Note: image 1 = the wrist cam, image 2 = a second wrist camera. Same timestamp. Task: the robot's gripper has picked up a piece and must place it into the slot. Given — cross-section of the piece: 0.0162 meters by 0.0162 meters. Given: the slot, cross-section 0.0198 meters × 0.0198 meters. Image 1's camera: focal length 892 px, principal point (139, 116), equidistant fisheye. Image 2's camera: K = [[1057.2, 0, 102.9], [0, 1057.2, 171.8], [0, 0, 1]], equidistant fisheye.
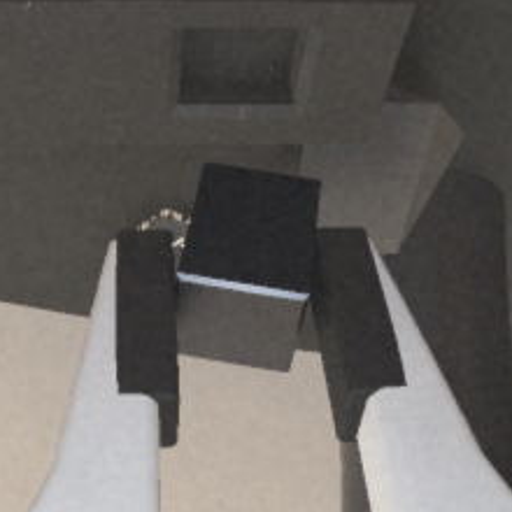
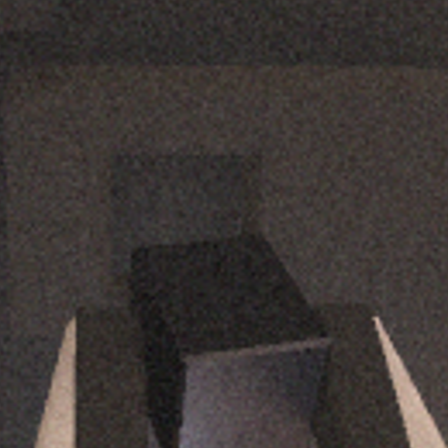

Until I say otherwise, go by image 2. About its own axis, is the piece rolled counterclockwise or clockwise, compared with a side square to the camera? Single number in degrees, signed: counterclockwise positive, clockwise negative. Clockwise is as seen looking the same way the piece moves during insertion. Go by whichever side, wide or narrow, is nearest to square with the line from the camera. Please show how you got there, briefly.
Across its leading end, its midline runs from (132, 302) to (250, 289)
Square to the camera, that would run from (137, 323) to (247, 267)
So it's rolled about 26° clockwise
So: -26
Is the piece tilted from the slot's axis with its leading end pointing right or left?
left
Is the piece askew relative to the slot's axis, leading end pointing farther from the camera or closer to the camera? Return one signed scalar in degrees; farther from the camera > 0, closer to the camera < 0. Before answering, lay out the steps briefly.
If it were straight, the piece would be seen about 20° from end-on
It's seen about 39° from end-on
Its rear end leans 39 - 20 = 19° farther from the camera, so its leading end points closer to the camera
So: -19
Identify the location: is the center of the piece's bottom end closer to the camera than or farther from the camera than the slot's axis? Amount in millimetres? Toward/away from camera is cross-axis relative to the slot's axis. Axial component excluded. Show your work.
Image 2: leading end at (192, 295), slot at (179, 224)
Image 1: leading end at (256, 209), slot at (241, 76)
Let g be the gap along the axis, d the offset away from image 2's camera, and s the offset to the right in image 2
s ≈ -0.7 mm
In image 2 it looks 8.7 mm out along the axis: 0.28 g + 0.96 d + 0.01 s = 8.7
In image 1 it looks 19.2 mm out along the axis: 0.78 g - 0.62 d + 0.07 s = 19.2
Solving: g = 25.9 mm, d = 1.5 mm
So: farther, 1.5 mm
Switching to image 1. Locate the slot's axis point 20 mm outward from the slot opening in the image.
(250, 181)
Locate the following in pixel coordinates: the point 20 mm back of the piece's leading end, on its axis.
(237, 317)
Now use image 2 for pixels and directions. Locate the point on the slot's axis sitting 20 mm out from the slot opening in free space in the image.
(191, 267)
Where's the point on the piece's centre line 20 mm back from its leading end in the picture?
(244, 399)
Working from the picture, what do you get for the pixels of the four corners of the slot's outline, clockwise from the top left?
(111, 157), (250, 158), (245, 289), (111, 289)
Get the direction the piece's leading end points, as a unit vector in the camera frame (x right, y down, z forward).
[-0.21, -0.46, 0.86]
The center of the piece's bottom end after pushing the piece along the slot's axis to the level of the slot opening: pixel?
(178, 235)
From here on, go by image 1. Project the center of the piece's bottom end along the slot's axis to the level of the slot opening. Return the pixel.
(244, 69)
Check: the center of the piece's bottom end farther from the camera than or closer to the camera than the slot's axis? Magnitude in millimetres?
closer, 1.6 mm
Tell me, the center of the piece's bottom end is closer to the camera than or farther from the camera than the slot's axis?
closer
